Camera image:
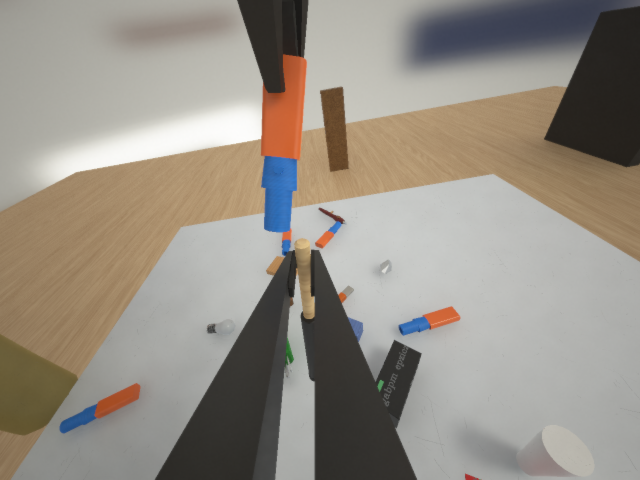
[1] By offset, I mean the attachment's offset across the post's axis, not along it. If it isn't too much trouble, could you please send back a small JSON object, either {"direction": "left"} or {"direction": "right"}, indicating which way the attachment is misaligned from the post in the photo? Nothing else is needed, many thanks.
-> {"direction": "left"}
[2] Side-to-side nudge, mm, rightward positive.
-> 12.1 mm
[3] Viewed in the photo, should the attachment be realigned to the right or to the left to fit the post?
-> Right
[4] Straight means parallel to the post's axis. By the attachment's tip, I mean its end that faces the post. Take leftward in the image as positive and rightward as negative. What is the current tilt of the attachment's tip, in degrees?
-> 12°
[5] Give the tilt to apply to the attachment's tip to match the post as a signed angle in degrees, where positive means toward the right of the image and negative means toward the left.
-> +12°
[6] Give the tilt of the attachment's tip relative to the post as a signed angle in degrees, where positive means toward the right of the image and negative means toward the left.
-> -12°
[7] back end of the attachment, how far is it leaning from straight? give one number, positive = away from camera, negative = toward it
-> +23°
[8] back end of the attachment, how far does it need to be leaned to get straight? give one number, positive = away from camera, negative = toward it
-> -23°
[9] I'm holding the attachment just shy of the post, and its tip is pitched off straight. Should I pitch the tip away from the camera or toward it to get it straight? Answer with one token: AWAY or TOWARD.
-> AWAY
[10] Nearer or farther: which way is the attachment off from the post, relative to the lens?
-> Farther
